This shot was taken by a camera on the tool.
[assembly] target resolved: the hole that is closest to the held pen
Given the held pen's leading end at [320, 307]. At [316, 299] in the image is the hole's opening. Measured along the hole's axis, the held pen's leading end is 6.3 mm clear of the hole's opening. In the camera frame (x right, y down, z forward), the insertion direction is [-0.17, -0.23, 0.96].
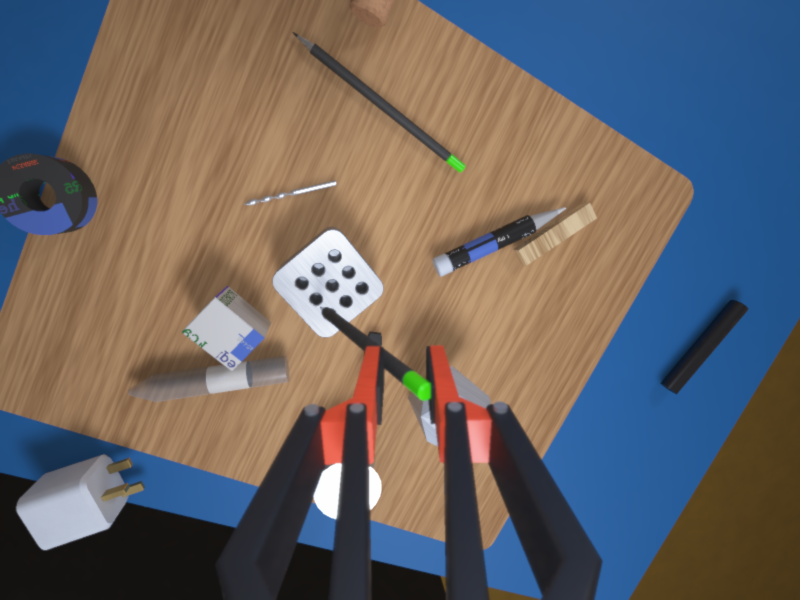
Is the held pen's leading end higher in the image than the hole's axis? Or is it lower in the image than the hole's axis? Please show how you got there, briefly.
Leading end at [320, 307], hole at [316, 299]
Gap along the axis ≈ 6.3 mm
Pushed straight in, it lands at [320, 304]
Its miss has a component of 5.7 px toward the bottom of the picture
Scale that way ≈ 1.39 px/mm
Offset = 5.7 / 1.39 = 4.1 mm
Answer: lower
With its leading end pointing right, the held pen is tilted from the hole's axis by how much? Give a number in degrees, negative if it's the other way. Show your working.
Leading end at [320, 307]
50 mm back along its center line: [343, 325]
If it were straight, that would be at [319, 328]
The difference has a component of 24.6 px right
At about 1.75 px/mm, that's 24.6 / 1.75 = 14.1 mm
Its back end leans asin(14.1 / 50) = 16° that way, so its leading end points left
Answer: -16
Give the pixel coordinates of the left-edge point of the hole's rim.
[309, 299]
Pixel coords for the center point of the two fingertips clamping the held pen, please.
[405, 363]
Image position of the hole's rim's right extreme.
[322, 299]
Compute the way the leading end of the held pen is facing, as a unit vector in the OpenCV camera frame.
[-0.44, -0.20, 0.88]
